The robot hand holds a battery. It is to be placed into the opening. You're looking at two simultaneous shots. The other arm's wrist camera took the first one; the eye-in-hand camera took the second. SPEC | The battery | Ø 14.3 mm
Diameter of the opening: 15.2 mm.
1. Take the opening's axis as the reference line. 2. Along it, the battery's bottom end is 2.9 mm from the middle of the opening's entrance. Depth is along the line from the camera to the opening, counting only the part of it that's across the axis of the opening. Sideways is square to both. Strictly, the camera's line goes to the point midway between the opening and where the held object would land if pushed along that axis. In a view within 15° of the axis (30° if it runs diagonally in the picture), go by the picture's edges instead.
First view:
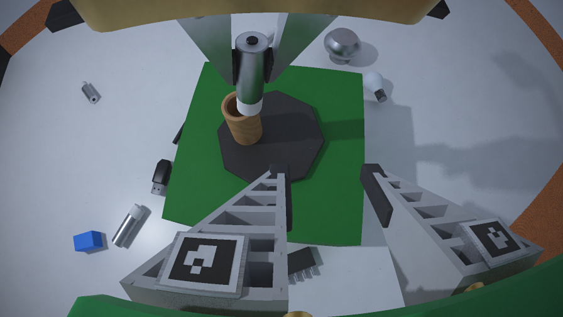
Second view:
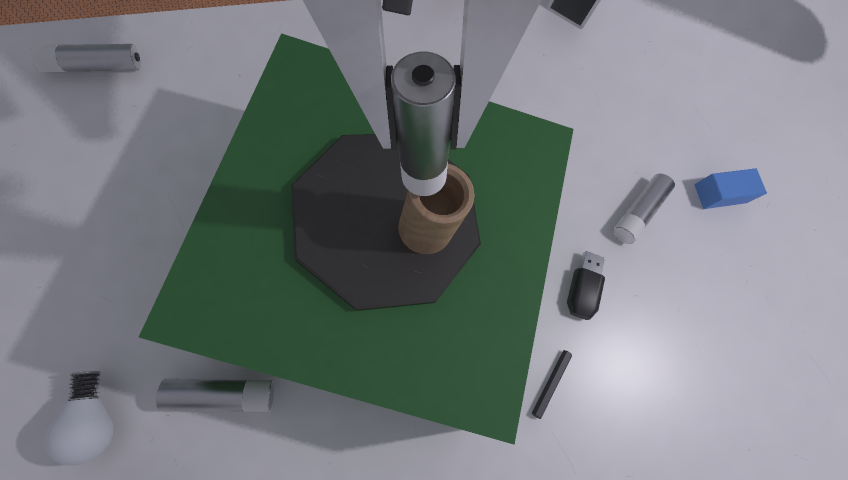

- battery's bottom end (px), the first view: x=249, y=105
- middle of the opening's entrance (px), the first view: x=238, y=104
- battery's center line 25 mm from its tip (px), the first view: x=250, y=78
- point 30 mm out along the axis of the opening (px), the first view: x=228, y=72
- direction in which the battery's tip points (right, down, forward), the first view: [-0.13, 0.36, 0.92]
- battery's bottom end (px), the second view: x=424, y=175
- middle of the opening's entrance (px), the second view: x=442, y=191
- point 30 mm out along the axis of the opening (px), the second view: x=463, y=146
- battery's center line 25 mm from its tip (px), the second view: x=423, y=135
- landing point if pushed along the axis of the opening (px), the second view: x=422, y=179
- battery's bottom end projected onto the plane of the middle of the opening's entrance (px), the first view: x=250, y=108
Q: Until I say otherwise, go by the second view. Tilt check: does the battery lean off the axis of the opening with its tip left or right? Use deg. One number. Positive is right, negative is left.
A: 8
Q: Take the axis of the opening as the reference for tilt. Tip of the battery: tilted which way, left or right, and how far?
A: 8° to the right
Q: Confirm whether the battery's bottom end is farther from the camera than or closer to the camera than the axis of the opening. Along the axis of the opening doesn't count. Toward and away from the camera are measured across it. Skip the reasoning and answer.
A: farther
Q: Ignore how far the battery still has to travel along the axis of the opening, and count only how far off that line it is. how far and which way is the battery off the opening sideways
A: 7.4 mm left
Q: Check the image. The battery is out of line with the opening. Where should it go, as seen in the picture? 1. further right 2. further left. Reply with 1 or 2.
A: 1
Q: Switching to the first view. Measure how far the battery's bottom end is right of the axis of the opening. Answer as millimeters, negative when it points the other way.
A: 5.7
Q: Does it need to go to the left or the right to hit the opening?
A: left
